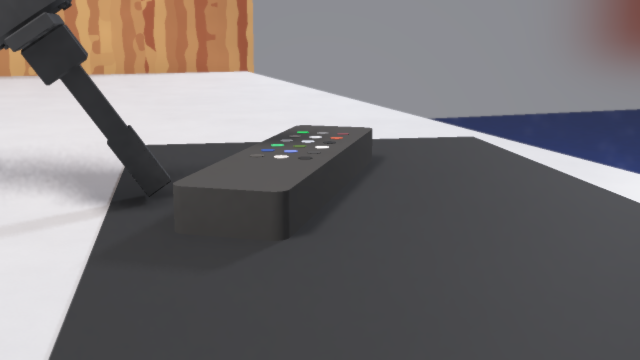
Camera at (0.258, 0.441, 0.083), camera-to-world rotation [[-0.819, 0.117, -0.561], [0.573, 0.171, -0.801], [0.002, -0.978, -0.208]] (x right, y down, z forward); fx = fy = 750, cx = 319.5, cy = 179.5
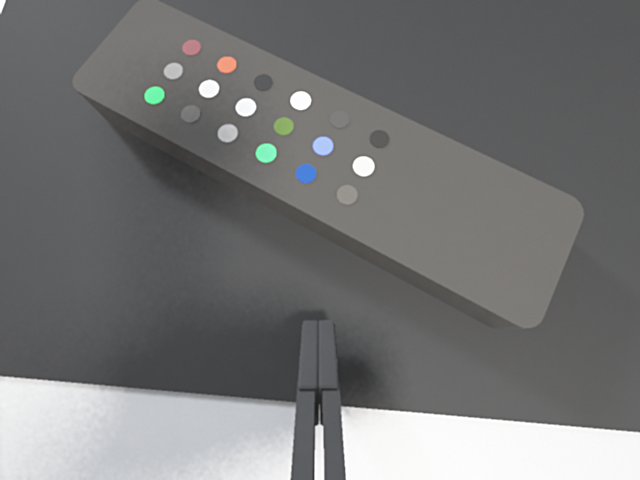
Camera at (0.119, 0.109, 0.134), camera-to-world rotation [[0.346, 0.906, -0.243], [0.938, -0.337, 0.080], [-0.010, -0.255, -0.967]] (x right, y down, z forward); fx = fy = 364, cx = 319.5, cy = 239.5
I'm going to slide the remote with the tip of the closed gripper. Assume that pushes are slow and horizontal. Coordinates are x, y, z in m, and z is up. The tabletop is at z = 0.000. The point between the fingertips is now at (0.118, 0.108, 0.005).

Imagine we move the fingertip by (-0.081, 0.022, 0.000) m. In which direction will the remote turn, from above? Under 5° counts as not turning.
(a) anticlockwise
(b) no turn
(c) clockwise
b
